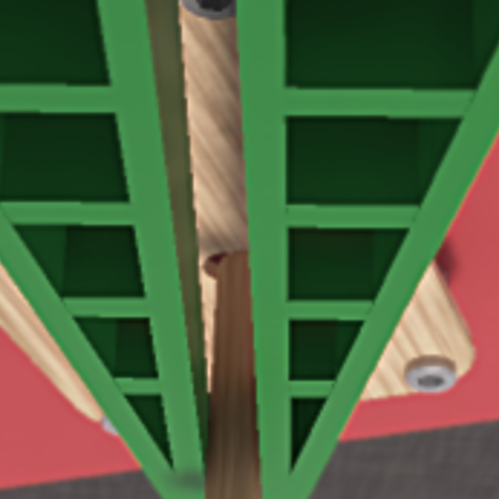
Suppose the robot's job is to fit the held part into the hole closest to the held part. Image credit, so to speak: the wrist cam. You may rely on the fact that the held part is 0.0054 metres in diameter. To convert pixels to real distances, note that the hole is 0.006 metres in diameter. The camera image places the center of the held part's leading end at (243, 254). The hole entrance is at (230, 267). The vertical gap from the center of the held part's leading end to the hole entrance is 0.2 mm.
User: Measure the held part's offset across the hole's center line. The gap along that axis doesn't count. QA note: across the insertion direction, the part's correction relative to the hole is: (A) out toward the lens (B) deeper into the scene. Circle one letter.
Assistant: B
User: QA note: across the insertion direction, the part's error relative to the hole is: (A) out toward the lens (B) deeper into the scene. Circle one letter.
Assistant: A
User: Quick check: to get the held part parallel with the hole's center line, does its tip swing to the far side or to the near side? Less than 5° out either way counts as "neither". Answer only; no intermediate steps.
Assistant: neither
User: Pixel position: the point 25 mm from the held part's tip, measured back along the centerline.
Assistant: (233, 473)
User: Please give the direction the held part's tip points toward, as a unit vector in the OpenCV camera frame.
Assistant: [0.02, -0.88, 0.47]
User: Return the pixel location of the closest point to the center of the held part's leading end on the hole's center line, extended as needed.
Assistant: (230, 268)
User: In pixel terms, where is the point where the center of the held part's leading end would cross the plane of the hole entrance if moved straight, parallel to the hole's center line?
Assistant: (243, 253)
